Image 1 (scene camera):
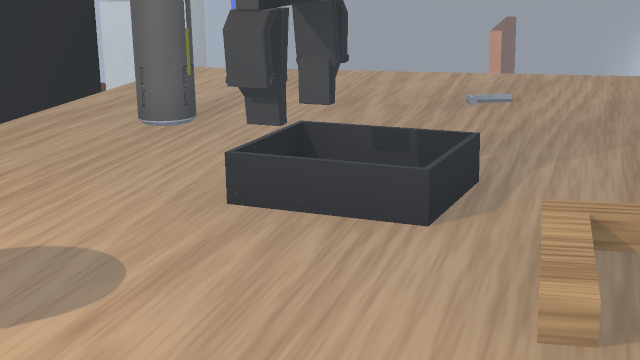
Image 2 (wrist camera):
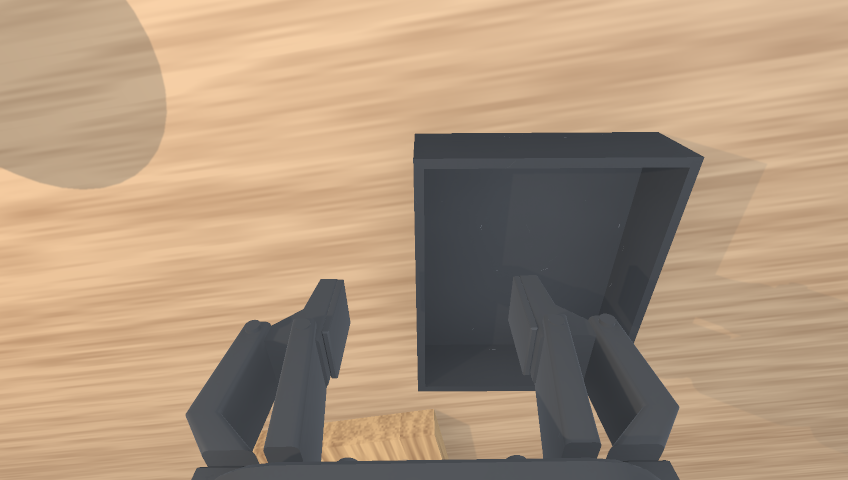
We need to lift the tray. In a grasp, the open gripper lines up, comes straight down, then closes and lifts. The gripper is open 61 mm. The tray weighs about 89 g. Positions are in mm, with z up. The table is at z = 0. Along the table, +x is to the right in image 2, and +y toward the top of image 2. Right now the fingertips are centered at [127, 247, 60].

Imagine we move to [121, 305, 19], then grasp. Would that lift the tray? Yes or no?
No

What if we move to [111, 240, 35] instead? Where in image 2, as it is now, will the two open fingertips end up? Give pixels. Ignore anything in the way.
[321, 277] and [460, 274]

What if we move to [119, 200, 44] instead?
[346, 357] and [475, 355]
